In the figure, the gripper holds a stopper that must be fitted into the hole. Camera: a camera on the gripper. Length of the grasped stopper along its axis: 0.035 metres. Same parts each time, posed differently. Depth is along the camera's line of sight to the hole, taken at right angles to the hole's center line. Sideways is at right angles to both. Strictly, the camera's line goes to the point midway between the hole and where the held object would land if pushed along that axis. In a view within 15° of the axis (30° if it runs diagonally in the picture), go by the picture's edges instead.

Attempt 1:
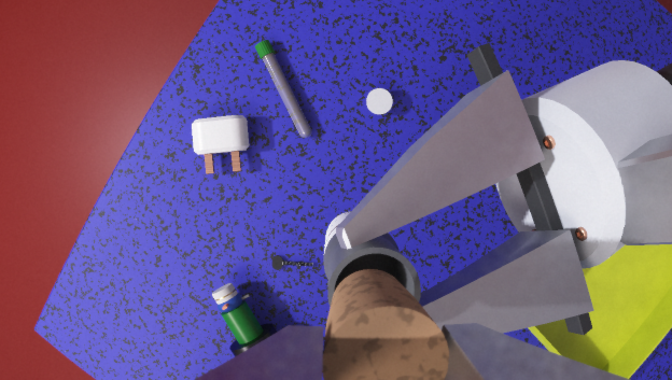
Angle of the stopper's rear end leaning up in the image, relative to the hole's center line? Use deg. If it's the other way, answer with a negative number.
-3.1

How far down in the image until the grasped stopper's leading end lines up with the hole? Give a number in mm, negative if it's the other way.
-0.1

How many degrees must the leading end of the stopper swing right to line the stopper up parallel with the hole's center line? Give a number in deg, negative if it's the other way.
0.5

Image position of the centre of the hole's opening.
(374, 292)

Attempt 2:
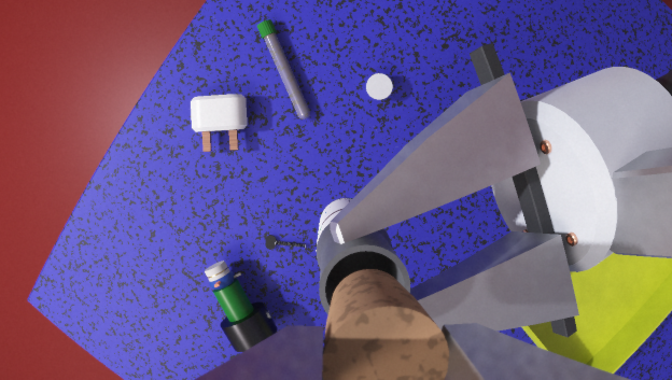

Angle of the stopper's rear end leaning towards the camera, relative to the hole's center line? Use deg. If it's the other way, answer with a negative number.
-0.1

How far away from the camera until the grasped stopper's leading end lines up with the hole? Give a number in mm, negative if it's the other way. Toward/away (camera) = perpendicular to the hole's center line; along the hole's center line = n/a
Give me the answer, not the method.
0.4

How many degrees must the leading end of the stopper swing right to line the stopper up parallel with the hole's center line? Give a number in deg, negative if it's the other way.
0.2

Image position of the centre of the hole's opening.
(365, 289)

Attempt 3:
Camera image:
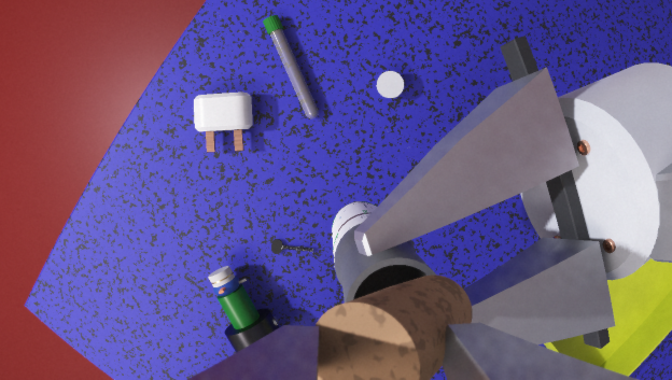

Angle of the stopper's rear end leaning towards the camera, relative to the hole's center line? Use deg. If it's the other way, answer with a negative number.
20.6

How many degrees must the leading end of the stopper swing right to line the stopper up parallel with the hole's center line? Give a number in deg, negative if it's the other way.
-28.3

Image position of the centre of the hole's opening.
(396, 306)

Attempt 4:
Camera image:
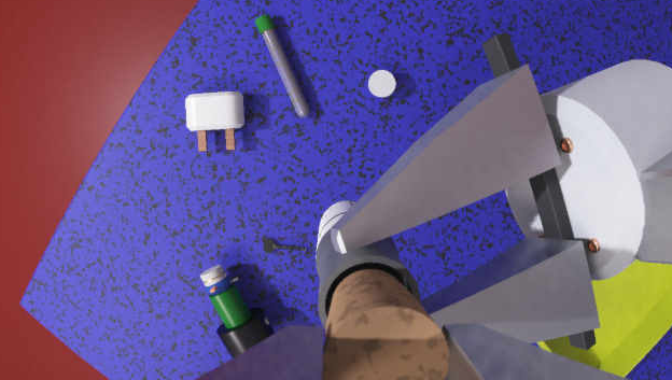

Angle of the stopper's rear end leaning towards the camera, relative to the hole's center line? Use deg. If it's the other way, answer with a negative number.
-0.1

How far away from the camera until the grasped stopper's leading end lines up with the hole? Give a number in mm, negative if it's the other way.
0.3

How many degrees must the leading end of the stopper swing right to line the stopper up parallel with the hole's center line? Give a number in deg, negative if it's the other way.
0.1

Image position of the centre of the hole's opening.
(369, 304)

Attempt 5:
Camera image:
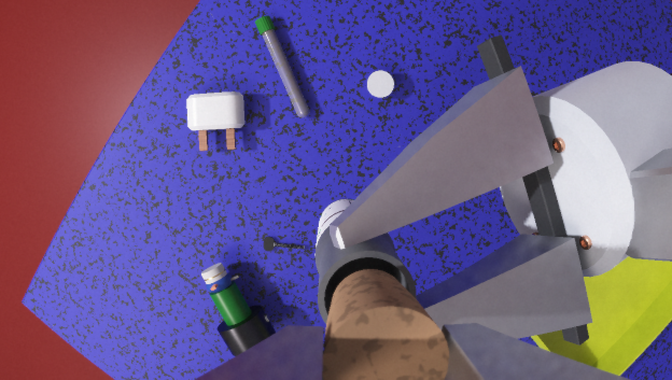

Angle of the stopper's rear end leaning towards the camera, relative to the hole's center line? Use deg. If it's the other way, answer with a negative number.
0.0

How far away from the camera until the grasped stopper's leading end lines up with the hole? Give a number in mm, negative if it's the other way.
0.0

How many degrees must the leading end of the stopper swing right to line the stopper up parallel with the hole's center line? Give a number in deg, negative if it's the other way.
0.0

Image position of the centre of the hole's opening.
(367, 298)

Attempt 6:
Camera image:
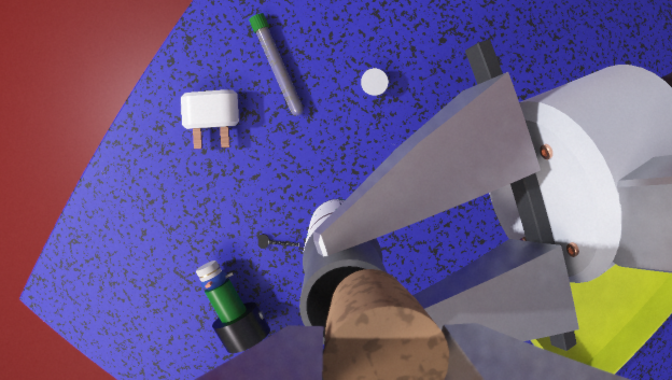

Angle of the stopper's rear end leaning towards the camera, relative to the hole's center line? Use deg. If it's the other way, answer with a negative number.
0.9

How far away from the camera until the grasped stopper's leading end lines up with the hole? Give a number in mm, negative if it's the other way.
1.5

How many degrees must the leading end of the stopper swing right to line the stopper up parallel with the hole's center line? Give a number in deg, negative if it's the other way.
0.2

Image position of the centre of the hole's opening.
(348, 306)

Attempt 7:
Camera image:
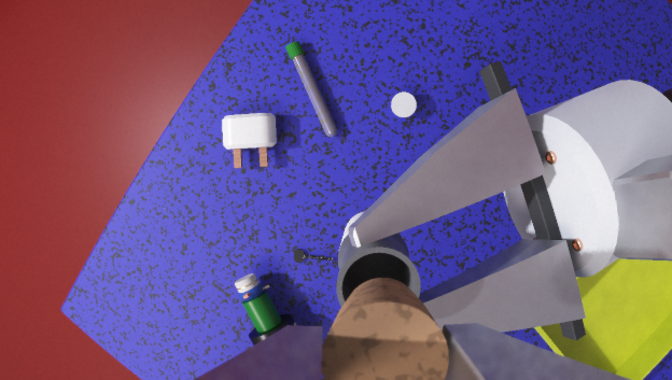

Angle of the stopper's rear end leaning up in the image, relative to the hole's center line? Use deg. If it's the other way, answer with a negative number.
2.2

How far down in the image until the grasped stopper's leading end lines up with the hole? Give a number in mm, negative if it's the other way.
-0.3

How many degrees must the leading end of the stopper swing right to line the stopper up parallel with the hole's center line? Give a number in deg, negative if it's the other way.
-1.8

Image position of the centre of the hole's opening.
(378, 288)

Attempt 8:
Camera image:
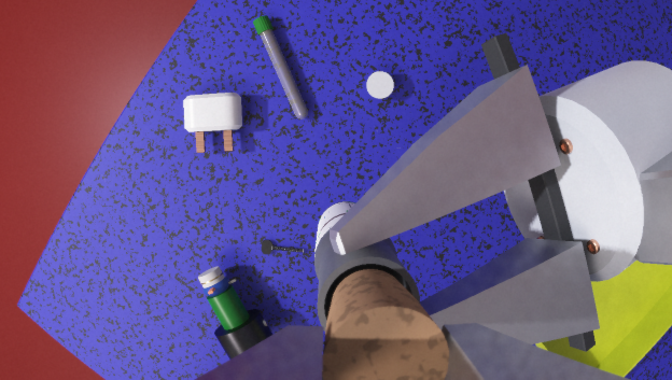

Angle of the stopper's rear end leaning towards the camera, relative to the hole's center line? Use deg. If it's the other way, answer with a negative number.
-0.2

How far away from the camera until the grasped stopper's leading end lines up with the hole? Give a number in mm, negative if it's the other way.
0.5

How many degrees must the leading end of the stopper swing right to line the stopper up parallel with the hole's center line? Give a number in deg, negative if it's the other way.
-0.3

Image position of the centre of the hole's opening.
(369, 306)
